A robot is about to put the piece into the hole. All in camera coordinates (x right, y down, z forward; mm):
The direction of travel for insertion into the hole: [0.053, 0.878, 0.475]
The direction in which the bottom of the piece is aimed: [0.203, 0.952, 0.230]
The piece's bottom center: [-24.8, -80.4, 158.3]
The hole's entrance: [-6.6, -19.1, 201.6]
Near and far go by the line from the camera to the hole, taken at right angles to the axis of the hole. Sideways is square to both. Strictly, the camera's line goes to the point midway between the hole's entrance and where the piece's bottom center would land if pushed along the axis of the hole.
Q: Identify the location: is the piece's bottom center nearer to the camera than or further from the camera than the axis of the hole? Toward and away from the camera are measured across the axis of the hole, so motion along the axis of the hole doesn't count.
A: Nearer
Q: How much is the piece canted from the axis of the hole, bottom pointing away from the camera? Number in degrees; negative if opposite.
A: -15.5
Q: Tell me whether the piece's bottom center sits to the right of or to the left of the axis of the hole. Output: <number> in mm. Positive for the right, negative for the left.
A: -15
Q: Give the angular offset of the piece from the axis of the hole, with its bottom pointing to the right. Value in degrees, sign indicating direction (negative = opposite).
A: 7.3
